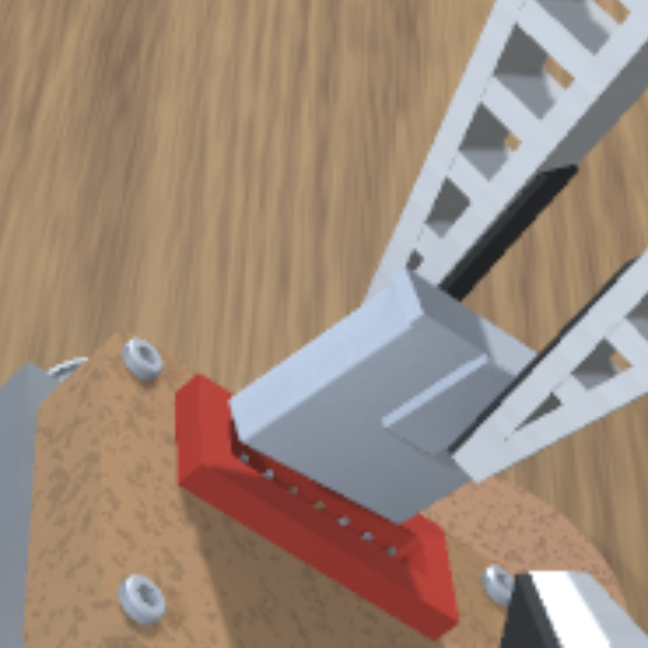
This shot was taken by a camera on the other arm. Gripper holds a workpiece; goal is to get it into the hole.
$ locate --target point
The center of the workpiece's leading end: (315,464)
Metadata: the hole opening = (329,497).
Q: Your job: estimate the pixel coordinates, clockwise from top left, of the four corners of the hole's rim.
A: (229,415), (421,537), (427,578), (231,455)
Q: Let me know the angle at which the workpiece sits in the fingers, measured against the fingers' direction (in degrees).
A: 16°
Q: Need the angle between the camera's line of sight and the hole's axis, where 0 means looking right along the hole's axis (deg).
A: 62°
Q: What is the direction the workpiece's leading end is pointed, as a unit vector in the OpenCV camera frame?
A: [-0.67, 0.53, 0.51]
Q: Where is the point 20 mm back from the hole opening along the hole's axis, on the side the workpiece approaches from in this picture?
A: (445,405)
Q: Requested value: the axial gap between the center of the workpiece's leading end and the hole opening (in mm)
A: 3.1 mm
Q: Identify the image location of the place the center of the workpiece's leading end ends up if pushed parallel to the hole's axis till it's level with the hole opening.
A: (298,478)
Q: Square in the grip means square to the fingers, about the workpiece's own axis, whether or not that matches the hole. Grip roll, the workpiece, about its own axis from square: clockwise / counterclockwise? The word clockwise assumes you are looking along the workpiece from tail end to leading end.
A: Clockwise
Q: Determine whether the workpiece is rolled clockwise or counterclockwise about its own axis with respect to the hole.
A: Counterclockwise
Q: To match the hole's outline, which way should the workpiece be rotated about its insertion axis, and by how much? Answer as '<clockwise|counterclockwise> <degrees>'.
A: clockwise 16
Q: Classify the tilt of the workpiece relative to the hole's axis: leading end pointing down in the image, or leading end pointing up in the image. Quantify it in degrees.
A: Up, 5°
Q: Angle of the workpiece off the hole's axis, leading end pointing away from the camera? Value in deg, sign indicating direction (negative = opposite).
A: -4
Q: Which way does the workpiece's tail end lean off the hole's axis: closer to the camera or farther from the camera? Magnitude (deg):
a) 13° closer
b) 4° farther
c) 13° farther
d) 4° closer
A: b
